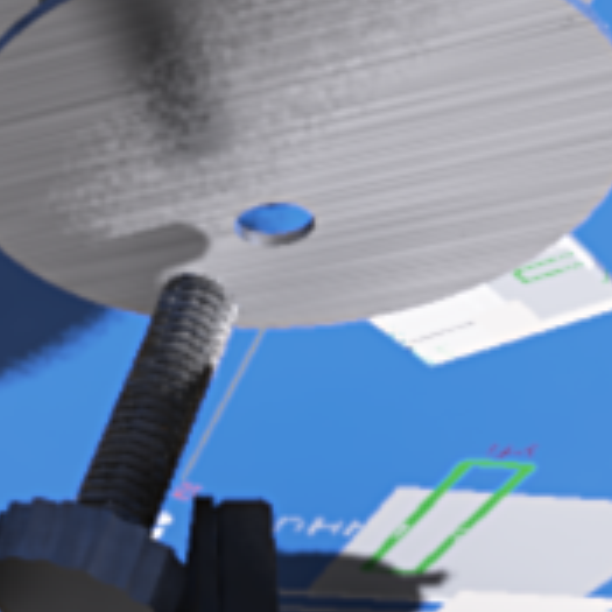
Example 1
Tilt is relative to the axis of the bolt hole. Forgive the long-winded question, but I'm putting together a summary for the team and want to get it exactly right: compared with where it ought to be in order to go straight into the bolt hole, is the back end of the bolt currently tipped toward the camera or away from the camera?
Toward
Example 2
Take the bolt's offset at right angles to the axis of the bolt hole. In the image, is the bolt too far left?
Yes
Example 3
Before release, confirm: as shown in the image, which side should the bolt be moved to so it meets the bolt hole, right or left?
Right
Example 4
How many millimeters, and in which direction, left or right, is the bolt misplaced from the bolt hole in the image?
7.4 mm, left
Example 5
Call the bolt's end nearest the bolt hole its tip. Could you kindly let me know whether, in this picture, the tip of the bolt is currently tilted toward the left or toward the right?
The tip is tilted toward the right.
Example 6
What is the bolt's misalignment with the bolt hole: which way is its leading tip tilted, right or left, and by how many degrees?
Right, 19 degrees
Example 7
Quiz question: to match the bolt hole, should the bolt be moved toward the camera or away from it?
Away from it
